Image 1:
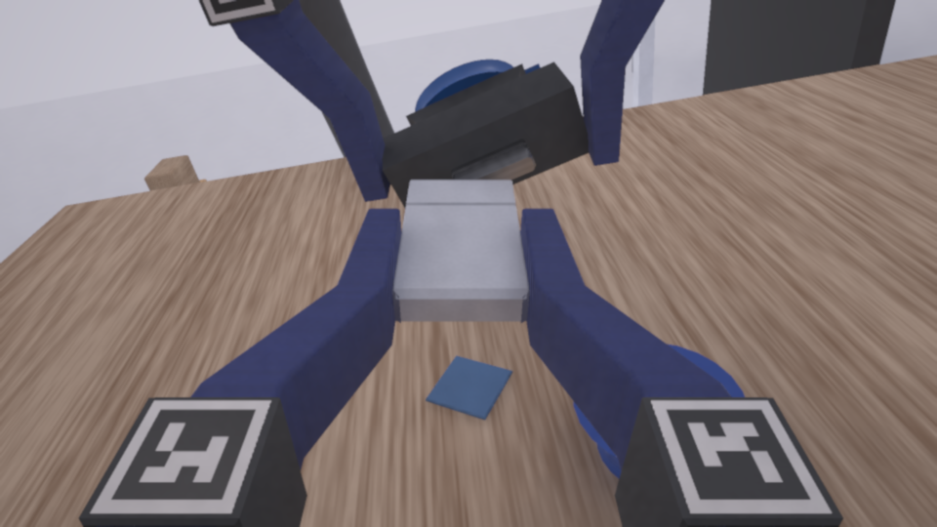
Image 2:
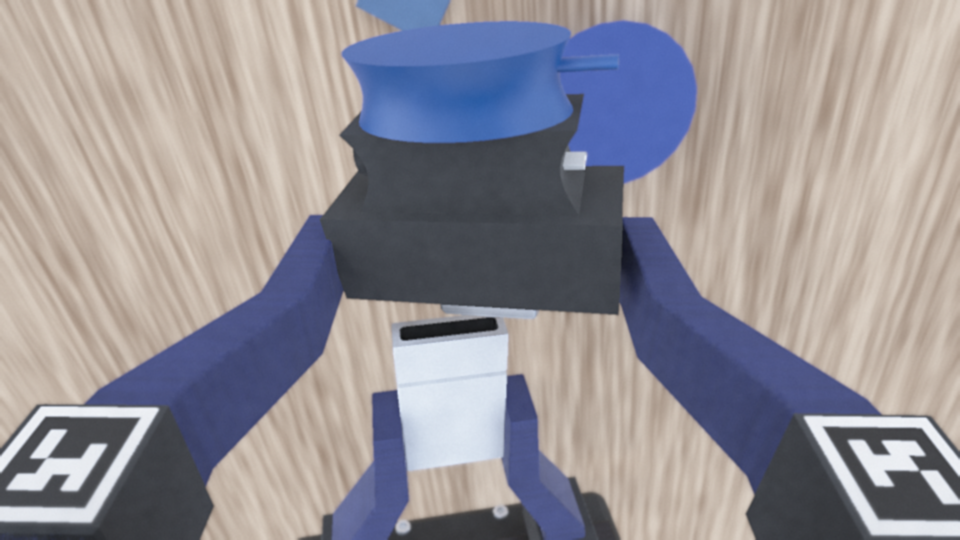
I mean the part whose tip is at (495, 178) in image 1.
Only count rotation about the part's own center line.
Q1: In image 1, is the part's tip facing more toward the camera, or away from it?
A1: toward

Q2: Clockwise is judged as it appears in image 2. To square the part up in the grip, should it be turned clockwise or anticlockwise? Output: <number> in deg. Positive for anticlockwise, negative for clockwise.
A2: 12
